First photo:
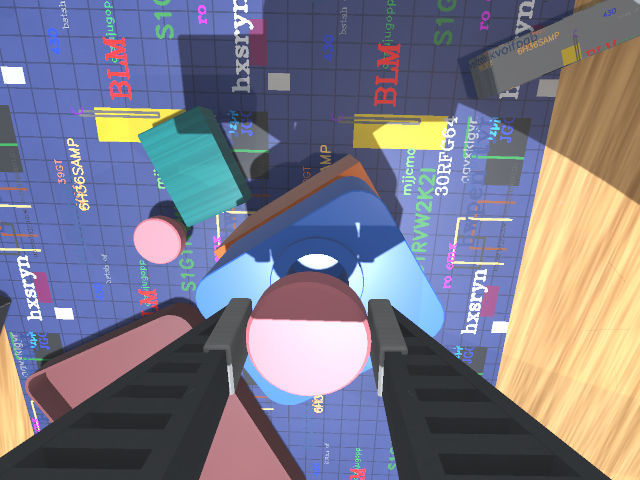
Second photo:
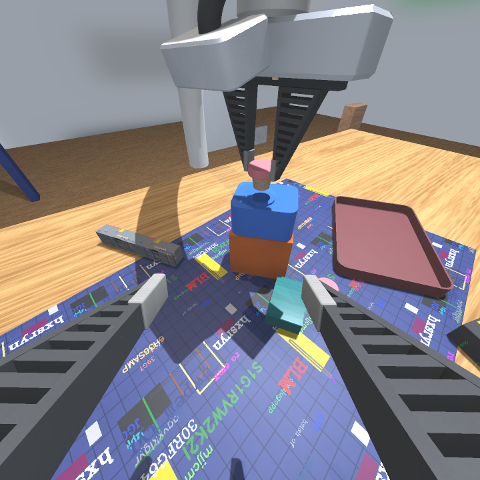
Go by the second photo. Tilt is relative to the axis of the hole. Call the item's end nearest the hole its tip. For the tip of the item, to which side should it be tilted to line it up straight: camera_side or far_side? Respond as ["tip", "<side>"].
["tip", "camera_side"]

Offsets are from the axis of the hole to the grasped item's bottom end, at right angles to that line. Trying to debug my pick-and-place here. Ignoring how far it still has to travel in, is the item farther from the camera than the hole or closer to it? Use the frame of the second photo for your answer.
Closer

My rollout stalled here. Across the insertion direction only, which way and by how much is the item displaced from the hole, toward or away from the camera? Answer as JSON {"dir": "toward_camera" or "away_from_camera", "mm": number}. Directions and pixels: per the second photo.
{"dir": "toward_camera", "mm": 0.9}
